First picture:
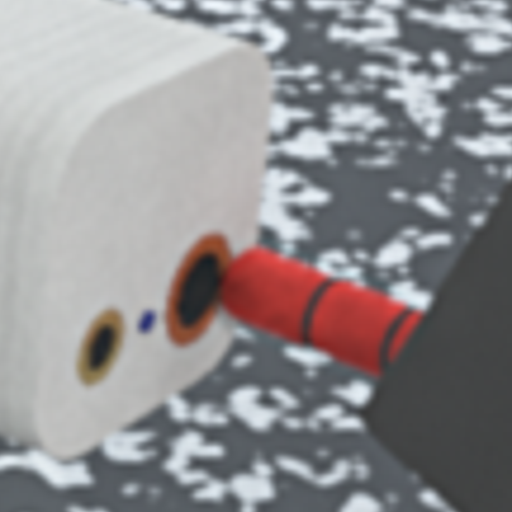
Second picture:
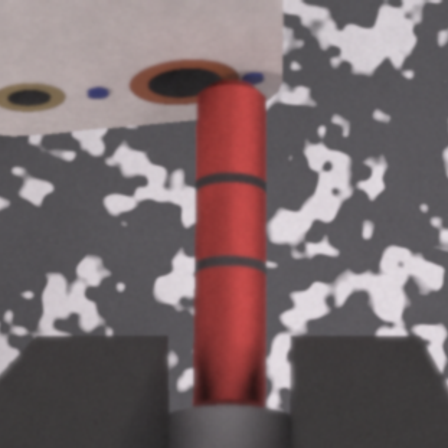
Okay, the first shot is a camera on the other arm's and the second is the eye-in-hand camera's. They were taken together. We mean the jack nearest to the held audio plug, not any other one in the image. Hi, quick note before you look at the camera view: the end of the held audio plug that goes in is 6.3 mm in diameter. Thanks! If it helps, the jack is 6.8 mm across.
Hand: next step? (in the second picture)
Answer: Swing the held audio plug's tail end 5.7 degrees right, pivoting on its tip. Move the held audio plug 4.2 mm left. Then slide it straight in.
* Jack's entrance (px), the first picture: (198, 289)
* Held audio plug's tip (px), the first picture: (236, 278)
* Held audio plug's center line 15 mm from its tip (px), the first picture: (385, 337)
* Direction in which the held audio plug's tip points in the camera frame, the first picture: [-0.73, -0.25, 0.63]
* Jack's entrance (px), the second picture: (184, 82)
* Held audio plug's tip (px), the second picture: (231, 90)
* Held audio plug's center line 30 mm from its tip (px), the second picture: (229, 416)
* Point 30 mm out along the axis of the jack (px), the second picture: (215, 409)
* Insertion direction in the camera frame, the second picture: [-0.10, -0.98, 0.15]
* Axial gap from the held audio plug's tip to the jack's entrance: 1.1 mm
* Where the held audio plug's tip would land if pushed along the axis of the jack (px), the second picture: (230, 79)
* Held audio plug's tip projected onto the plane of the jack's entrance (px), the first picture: (225, 274)

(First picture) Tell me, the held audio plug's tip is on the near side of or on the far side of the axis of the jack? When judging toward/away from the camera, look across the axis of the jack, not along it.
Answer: Far side

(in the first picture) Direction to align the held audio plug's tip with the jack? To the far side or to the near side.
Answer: Near side

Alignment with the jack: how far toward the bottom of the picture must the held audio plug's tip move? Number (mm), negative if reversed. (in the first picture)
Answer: 1.9

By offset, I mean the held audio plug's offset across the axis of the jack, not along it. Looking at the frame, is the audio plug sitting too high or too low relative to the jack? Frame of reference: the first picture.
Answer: Too high
